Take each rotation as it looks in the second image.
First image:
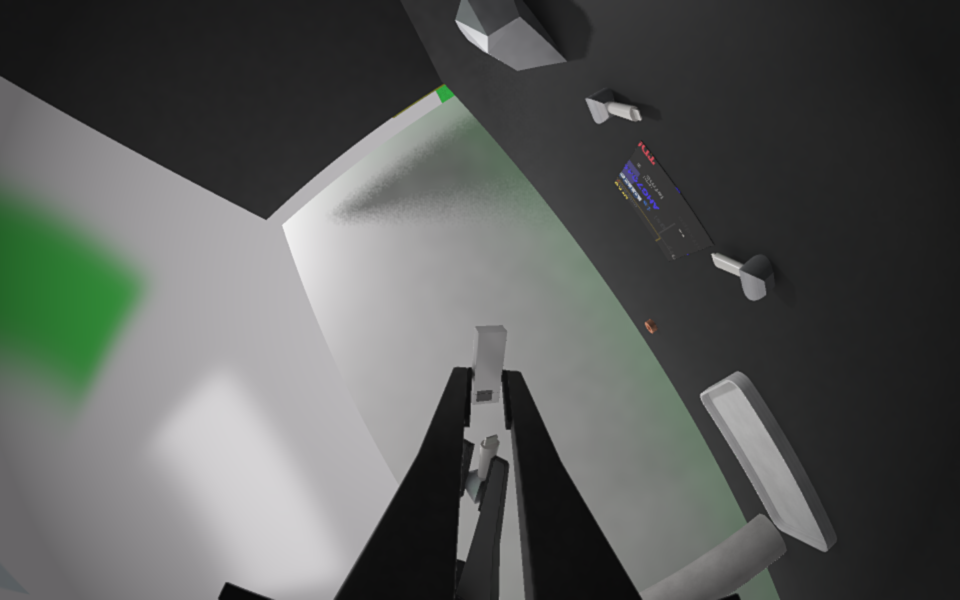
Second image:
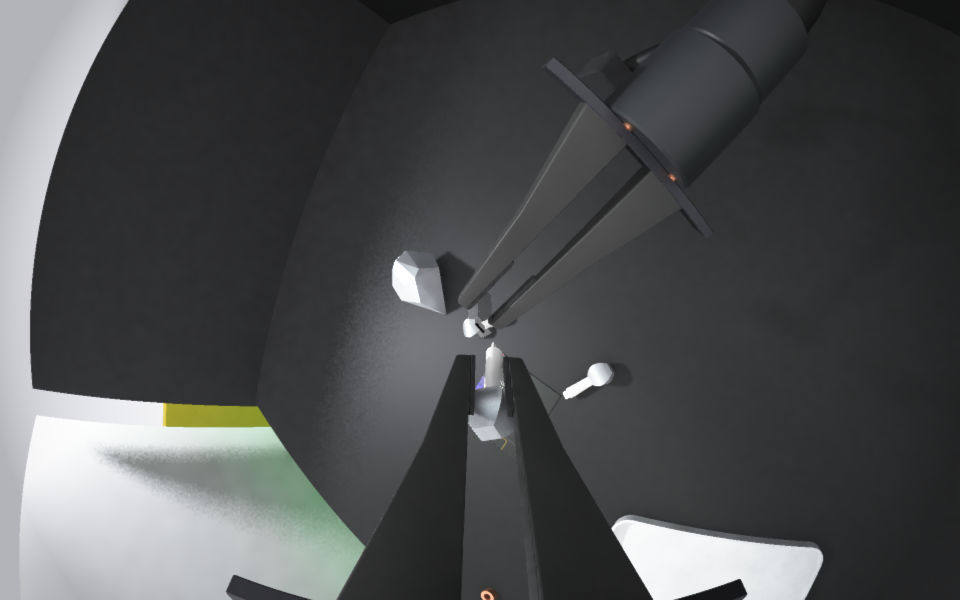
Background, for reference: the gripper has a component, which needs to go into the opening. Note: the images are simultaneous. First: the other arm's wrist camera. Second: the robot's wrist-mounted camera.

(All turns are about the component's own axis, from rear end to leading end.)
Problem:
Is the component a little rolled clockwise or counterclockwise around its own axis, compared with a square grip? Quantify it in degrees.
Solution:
26.3 degrees counterclockwise
